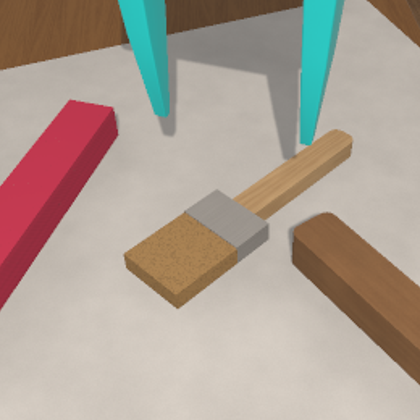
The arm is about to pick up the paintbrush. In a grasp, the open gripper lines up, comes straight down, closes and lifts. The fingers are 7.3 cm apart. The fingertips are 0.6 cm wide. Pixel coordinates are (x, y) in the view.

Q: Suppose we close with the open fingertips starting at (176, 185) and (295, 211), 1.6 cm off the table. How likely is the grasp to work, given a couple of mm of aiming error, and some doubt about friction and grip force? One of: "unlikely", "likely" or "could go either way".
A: unlikely
